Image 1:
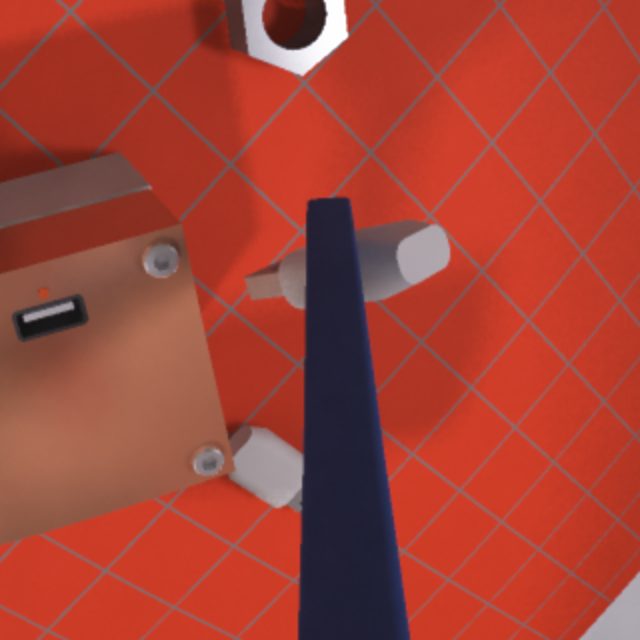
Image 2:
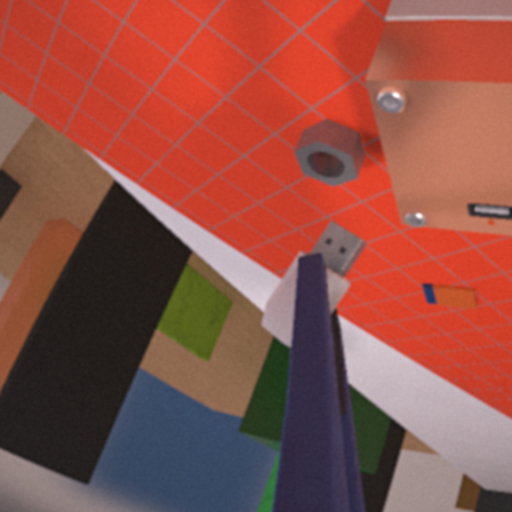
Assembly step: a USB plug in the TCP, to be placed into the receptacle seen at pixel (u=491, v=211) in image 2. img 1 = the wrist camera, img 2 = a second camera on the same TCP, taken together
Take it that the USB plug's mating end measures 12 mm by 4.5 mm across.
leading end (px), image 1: [270, 278]
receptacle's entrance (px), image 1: [50, 318]
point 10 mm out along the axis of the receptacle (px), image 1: [58, 340]
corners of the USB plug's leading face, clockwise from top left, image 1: [242, 277], [289, 256], [296, 278], [250, 300]
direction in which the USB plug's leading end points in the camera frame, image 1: [-0.67, 0.21, 0.72]
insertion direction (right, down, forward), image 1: [-0.39, -0.21, 0.90]
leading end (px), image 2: [349, 231]
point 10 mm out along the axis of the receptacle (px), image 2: [487, 240]
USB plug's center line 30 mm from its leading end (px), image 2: [292, 317]
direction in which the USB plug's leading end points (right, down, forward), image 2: [0.55, -0.83, 0.03]
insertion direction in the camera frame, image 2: [0.31, -0.81, 0.51]
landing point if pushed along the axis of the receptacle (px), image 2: [359, 200]
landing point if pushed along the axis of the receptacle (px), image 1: [249, 257]
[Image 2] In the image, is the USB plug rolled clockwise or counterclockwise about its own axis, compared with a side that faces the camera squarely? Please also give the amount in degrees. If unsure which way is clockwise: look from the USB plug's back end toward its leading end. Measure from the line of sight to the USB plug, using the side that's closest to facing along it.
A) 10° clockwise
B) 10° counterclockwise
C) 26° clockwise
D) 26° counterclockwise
D
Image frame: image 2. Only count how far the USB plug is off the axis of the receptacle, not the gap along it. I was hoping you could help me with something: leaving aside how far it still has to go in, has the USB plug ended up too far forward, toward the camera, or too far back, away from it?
back
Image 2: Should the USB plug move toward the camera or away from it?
toward
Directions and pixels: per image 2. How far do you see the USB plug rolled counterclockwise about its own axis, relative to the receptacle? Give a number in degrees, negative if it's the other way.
-1
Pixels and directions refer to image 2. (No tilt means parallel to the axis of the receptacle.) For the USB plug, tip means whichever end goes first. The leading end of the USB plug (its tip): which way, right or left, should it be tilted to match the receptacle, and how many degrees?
Left, 19°
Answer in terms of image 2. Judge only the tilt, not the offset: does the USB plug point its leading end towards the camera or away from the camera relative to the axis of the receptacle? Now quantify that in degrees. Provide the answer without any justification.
towards, 25°
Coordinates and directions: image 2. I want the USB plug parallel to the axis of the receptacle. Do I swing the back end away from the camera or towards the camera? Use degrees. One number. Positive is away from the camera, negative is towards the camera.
-25
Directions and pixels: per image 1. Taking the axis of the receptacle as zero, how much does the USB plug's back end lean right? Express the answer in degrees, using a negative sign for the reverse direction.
21
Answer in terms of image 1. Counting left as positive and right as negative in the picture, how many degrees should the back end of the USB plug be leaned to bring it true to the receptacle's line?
21°
